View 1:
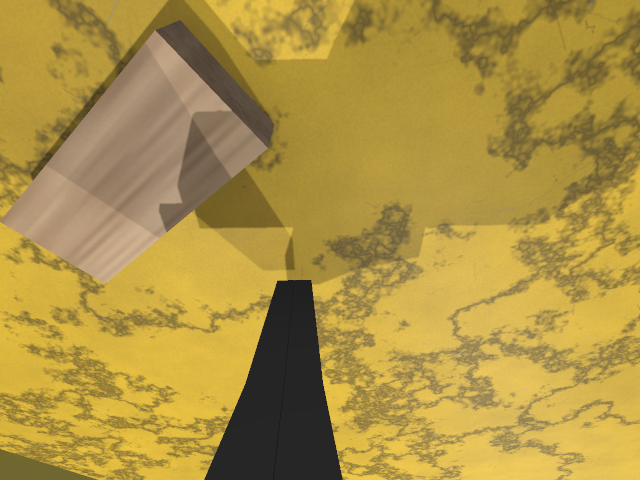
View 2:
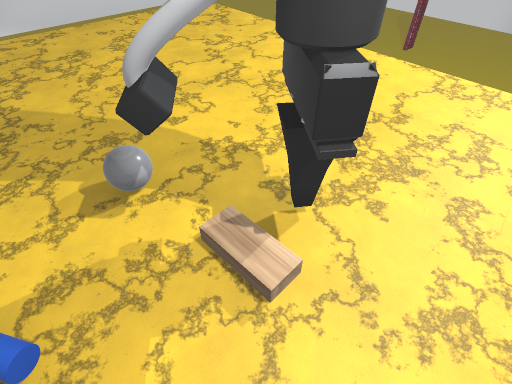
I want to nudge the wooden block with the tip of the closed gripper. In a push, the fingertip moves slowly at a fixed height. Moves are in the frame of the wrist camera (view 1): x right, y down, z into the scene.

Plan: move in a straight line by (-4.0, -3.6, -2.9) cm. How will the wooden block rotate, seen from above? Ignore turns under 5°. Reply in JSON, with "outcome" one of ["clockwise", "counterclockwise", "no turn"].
{"outcome": "no turn"}

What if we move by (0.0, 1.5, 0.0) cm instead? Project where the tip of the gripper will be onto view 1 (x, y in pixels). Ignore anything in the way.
(295, 332)

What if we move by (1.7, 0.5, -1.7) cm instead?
(342, 313)
